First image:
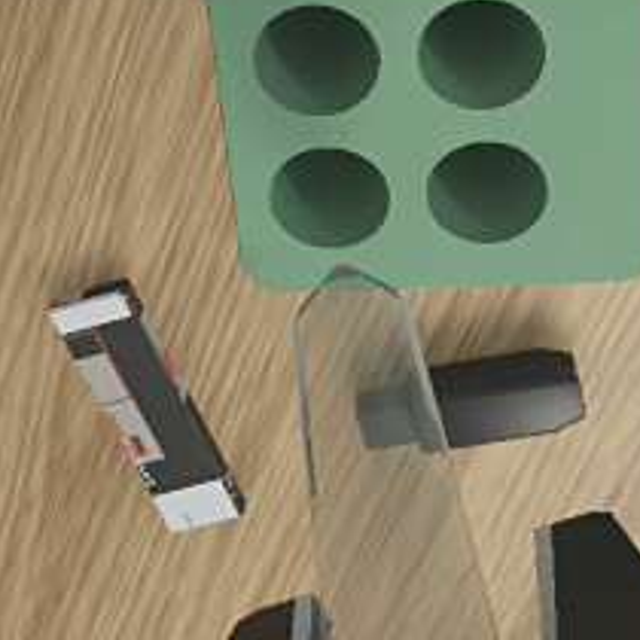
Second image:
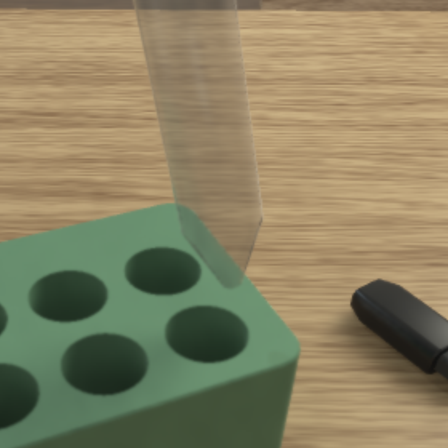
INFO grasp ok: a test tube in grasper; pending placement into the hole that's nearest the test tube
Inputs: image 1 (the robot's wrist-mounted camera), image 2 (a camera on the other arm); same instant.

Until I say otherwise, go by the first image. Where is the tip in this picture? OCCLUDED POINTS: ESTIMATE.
(342, 277)

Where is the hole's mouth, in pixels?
(329, 198)

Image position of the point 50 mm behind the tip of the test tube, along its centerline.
(390, 533)

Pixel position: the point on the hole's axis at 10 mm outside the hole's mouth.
(323, 244)

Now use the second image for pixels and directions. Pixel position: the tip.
(231, 282)

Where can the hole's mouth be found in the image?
(206, 333)

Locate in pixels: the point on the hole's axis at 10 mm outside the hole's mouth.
(209, 294)

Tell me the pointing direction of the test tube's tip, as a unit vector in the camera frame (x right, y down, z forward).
[0.21, 0.75, 0.62]

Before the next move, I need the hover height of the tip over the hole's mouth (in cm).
0.96 cm

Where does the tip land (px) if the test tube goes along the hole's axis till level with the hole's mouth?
(228, 319)

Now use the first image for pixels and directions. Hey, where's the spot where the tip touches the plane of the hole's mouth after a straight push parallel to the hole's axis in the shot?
(346, 232)

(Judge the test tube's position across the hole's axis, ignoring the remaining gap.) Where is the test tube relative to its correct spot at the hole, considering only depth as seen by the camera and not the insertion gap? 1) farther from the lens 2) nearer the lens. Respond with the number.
1

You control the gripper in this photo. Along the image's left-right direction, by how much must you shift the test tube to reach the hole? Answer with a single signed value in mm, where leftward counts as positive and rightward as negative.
+2.9 mm

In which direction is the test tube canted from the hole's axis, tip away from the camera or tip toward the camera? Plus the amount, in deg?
Away, 11°

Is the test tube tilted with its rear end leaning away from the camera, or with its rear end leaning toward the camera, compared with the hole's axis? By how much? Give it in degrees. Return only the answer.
Toward, 11°
